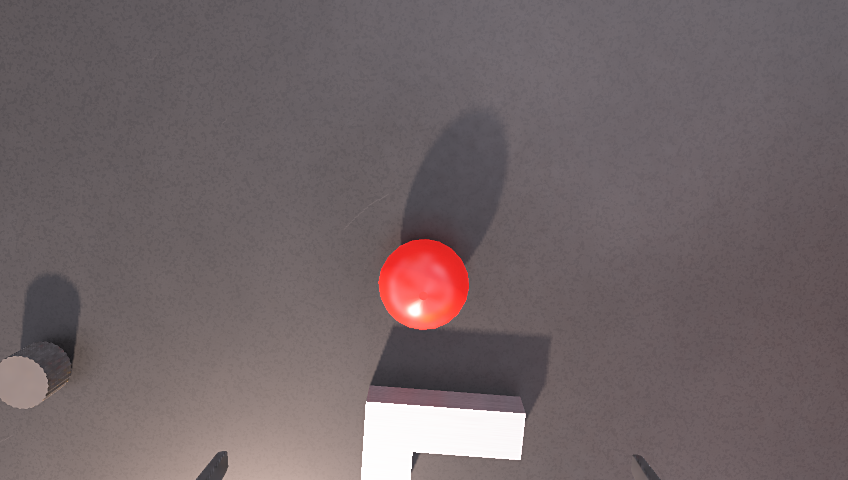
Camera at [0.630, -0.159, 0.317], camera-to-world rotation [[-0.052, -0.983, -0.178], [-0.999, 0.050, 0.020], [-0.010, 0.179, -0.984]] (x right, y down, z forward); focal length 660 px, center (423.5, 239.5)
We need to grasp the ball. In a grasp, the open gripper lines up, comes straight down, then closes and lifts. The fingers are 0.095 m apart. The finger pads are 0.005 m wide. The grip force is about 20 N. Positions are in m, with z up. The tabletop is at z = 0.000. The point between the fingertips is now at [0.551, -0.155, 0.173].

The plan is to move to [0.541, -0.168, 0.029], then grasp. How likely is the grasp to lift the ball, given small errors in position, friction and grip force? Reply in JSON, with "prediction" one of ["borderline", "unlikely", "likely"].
{"prediction": "unlikely"}

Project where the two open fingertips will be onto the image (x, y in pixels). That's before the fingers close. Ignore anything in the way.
[355, 317] and [565, 318]

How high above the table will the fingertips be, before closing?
0.029 m

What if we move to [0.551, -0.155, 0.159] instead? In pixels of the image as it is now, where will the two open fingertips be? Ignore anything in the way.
[245, 430] and [614, 433]
